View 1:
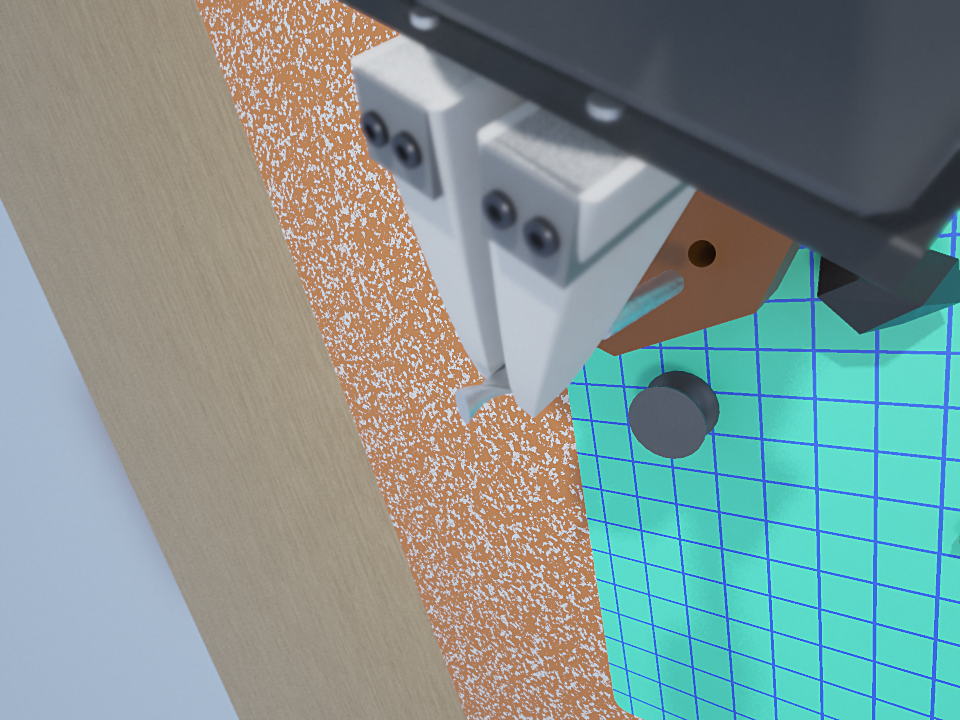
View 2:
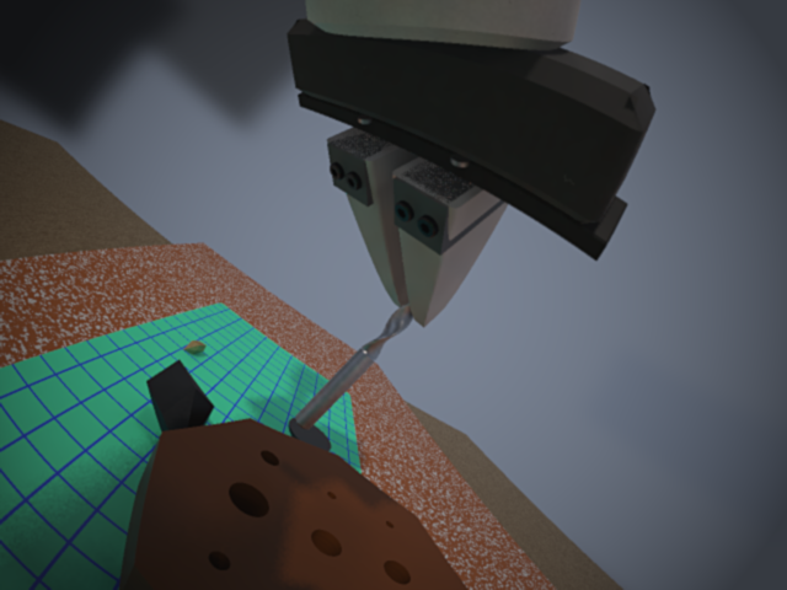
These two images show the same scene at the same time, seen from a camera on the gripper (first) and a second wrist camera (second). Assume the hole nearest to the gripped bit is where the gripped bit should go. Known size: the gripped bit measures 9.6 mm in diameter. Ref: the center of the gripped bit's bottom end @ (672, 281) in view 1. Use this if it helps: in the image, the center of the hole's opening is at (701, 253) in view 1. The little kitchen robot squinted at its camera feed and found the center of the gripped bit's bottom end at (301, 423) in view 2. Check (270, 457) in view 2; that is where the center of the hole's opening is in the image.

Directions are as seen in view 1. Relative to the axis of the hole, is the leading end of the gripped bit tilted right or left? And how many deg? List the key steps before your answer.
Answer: Leading end at (672, 281)
50 mm back along its center line: (595, 327)
If it were straight, that would be at (614, 319)
The difference has a component of 18.9 px left
At about 3.08 px/mm, that's 18.9 / 3.08 = 6.1 mm
Its tail end leans asin(6.1 / 50) = 7° that way, so its leading end points right
Answer: right, 7 degrees
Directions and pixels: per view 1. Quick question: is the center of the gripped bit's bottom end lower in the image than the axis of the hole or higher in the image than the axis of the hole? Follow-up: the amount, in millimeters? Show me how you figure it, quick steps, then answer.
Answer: Leading end at (672, 281), hole at (701, 253)
Gap along the axis ≈ 24.0 mm
Pushed straight in, it lands at (694, 267)
Its miss has a component of 15.0 px down in the image
Scale that way ≈ 2.53 px/mm
Offset = 15.0 / 2.53 = 5.9 mm
Answer: lower, 5.9 mm
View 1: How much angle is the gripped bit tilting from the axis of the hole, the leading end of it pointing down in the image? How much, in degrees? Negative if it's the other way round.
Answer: -5
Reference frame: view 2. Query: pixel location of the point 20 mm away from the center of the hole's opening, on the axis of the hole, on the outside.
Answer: (289, 430)
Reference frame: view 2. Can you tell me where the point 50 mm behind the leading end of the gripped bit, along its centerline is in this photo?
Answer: (370, 351)
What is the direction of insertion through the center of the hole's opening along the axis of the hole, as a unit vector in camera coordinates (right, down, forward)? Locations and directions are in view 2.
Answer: [-0.59, 0.81, -0.05]
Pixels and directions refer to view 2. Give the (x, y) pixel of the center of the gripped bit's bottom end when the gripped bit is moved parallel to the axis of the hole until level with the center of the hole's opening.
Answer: (277, 456)
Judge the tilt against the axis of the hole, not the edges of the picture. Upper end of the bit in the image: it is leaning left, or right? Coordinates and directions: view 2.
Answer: right
